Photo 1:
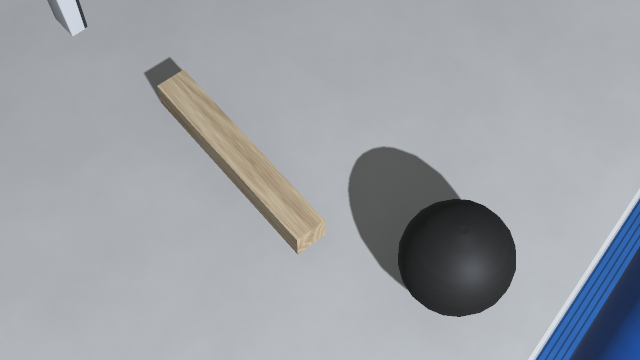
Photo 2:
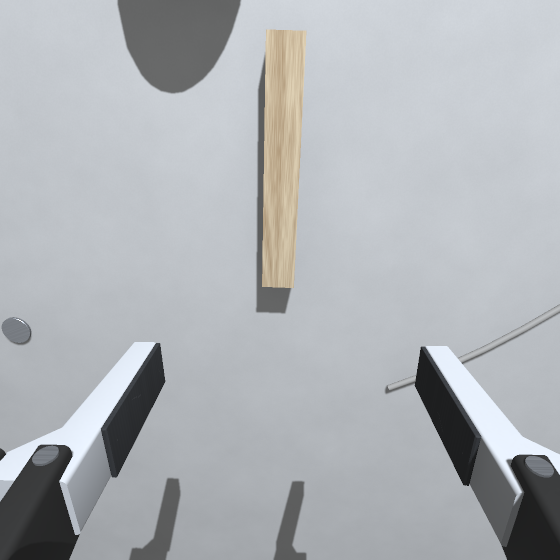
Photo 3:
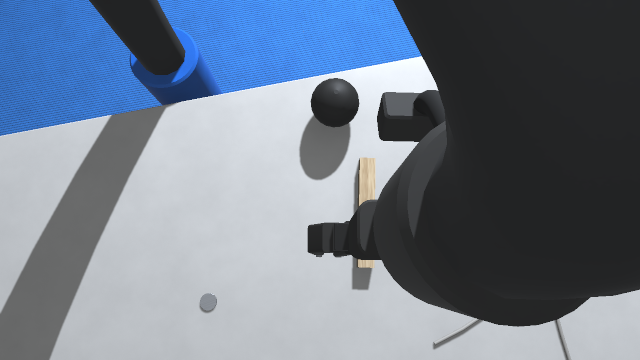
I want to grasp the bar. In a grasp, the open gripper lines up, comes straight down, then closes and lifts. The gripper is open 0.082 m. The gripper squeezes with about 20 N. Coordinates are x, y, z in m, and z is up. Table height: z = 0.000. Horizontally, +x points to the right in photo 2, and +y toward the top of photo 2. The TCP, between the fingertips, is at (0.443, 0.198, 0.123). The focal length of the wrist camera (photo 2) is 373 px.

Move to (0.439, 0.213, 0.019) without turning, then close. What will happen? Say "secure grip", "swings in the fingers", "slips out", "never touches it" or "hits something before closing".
never touches it
